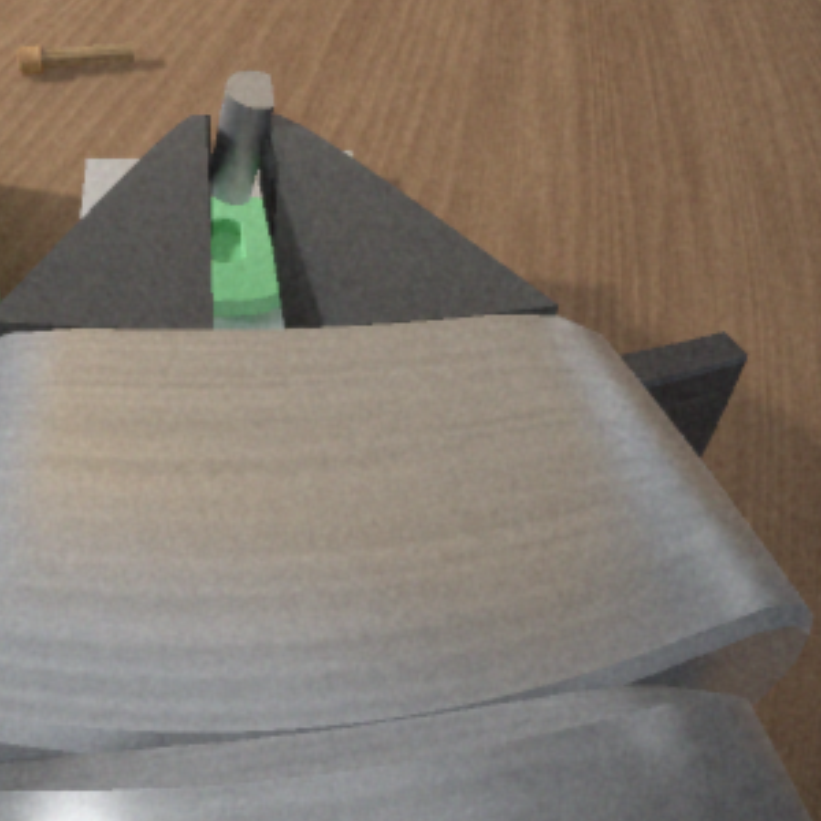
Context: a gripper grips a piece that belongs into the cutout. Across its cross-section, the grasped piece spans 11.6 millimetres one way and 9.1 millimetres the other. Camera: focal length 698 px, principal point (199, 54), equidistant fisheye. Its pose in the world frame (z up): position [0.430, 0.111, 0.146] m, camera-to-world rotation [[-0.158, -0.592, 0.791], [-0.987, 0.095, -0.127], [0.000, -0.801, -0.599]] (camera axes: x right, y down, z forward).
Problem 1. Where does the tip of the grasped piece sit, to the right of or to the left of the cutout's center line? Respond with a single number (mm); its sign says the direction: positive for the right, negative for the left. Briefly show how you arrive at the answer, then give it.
Lower end at (233, 185), cutout at (225, 239)
Gap along the axis ≈ 15.8 mm
Pushed straight in, it lands at (230, 230)
Its miss has a component of 4.9 px to the right
Scale that way ≈ 4.27 px/mm
Offset = 4.9 / 4.27 = 1.1 mm
=> 1.1

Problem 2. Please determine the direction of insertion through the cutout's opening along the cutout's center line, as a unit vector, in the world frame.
[0.00, 0.00, -1.00]

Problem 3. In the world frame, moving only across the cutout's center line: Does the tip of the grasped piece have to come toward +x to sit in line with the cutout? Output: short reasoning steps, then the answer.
Move to the right ≈ -1.1 mm, along [-0.22, -0.98, 0.00]
Move away from the viewer ≈ -2.8 mm, along [0.98, -0.22, 0.00]
x: -1.1 × -0.22 + -2.8 × 0.98 = -2.5 mm
=> no

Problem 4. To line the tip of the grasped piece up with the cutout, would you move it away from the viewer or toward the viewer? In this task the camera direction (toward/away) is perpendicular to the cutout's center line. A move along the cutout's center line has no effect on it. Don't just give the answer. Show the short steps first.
Lower end at (233, 185), cutout at (225, 239)
Gap along the axis ≈ 15.8 mm
Pushed straight in, it lands at (230, 230)
Its miss has a component of 9.3 px away from the viewer
Scale that way ≈ 3.31 px/mm
Offset = 9.3 / 3.31 = 2.8 mm
=> toward

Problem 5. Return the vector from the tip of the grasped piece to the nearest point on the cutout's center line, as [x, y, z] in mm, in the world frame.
[-2.5, 1.7, 0.0]

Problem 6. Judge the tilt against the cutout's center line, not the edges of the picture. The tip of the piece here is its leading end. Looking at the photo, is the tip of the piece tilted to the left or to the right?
To the left.

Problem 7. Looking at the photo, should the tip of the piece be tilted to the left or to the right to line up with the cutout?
To the right.

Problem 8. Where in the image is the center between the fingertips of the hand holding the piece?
(234, 148)

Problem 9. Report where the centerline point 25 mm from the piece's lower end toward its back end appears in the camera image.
(253, 99)

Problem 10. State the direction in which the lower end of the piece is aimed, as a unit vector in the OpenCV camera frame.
[-0.13, 0.80, 0.59]

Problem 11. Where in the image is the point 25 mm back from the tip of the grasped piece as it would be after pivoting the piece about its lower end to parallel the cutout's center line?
(237, 99)
